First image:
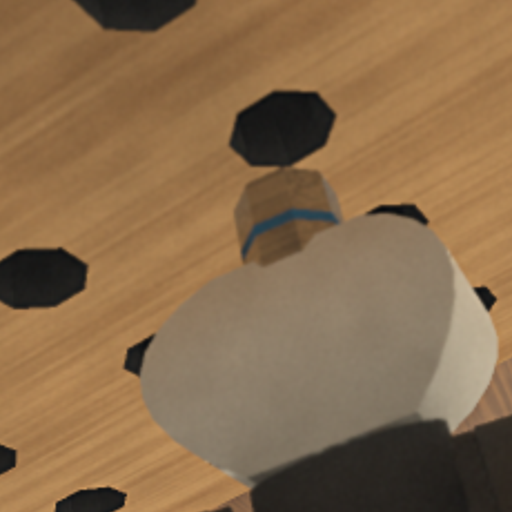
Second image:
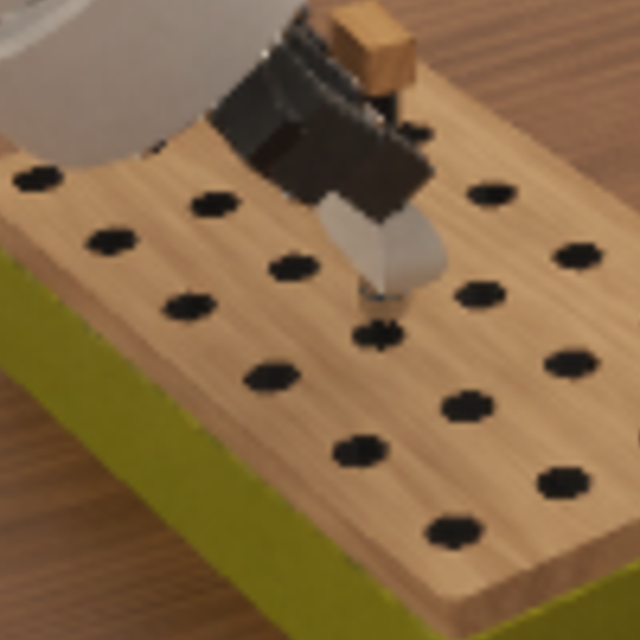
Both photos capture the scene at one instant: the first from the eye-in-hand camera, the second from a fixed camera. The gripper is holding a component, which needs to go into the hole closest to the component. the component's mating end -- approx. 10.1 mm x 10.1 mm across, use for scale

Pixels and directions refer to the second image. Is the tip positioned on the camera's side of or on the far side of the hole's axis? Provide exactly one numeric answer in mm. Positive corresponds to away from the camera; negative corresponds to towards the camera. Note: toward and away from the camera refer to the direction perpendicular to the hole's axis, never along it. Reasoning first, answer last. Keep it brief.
The second image: tip at (385, 307), hole at (378, 335)
The first image: tip at (284, 199), hole at (282, 130)
Let g be the gap along the axis, d the offset away from the second image's camera, and s the offset to the right in the second image
s ≈ 2.0 mm
In the second image it looks 5.6 mm out along the axis: 0.84 g + 0.54 d = 5.6
In the first image it looks -2.2 mm across the axis (right is positive): 0.98 d - 0.19 s = -2.2
Solving: g = 7.9 mm, d = -1.9 mm
So: -1.9
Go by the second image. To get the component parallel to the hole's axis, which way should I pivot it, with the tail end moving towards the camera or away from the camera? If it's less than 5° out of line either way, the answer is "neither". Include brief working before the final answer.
If it were straight, the component would be seen about 58° from end-on
It's seen about 55° from end-on
Its tail end leans 58 - 55 = 3° towards the camera, so its tip points away from the camera
So: neither
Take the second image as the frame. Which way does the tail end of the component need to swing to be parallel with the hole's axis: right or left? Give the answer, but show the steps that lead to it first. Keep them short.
Tip at (385, 307)
50 mm back along its center line: (375, 103)
If it were straight, that would be at (366, 97)
The difference has a component of 8.4 px right
At about 5.09 px/mm, that's 8.4 / 5.09 = 1.7 mm
Its tail end leans asin(1.7 / 50) = 2° that way, so its tip points left
So: Left
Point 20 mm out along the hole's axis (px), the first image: (331, 275)
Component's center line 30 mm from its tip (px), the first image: (348, 466)
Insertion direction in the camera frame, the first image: [-0.26, -0.75, 0.61]
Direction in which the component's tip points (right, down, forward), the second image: [-0.07, 0.81, 0.58]
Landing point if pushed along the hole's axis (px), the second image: (388, 339)
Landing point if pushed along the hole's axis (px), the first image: (267, 146)
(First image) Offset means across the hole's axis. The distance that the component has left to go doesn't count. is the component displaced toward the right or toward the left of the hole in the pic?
toward the left
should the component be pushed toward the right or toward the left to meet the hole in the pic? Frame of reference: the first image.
toward the right
